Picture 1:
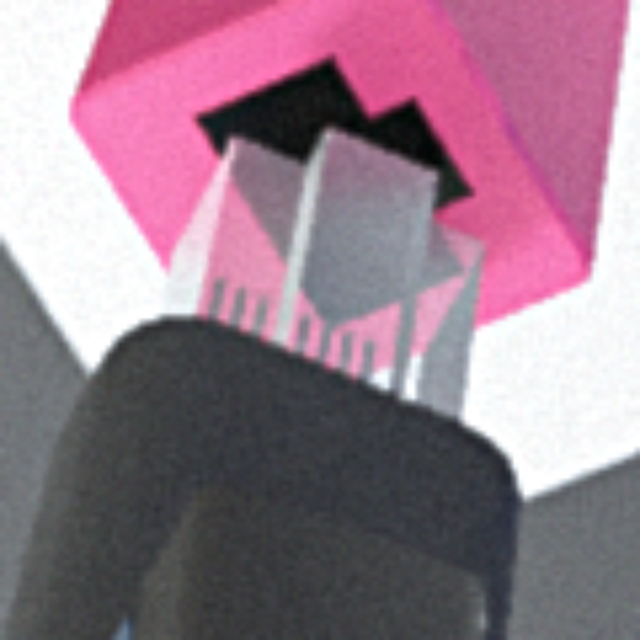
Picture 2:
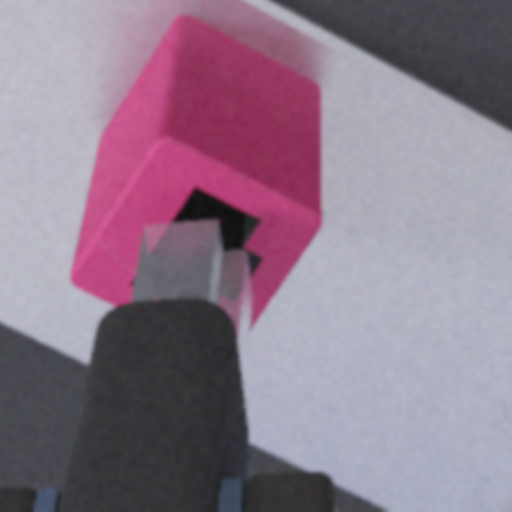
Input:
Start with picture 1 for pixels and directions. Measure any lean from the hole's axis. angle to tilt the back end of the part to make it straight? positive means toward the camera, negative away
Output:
+2°
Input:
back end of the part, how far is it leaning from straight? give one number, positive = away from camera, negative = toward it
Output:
+2°
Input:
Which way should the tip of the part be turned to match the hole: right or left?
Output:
Right
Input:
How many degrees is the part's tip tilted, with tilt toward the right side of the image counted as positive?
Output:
-2°
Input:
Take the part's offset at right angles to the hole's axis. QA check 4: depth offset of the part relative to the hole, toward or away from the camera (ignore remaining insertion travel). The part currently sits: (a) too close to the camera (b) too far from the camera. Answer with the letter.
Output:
b
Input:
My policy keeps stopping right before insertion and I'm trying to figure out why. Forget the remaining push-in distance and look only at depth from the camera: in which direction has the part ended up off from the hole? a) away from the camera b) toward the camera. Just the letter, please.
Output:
a
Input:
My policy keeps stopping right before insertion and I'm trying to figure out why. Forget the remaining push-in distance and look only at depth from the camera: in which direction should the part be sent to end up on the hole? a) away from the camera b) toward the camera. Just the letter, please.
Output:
b
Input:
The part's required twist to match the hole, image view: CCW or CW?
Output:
CW
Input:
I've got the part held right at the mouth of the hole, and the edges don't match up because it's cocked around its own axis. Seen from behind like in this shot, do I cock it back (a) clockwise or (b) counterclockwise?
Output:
a
